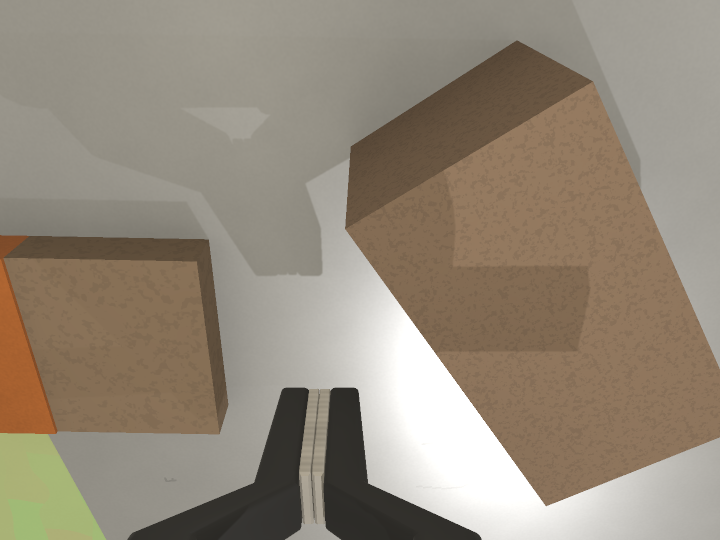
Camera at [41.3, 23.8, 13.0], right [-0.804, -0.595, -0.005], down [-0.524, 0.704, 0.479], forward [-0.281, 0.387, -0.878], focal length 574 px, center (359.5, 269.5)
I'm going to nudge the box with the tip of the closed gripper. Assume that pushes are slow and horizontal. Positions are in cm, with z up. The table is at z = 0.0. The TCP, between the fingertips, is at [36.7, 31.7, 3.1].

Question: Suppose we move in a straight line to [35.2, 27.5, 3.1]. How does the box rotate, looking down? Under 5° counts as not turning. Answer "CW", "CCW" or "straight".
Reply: straight

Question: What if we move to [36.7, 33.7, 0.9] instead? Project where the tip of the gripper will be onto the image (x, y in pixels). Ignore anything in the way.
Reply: [285, 399]

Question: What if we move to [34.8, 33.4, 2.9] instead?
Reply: [345, 483]
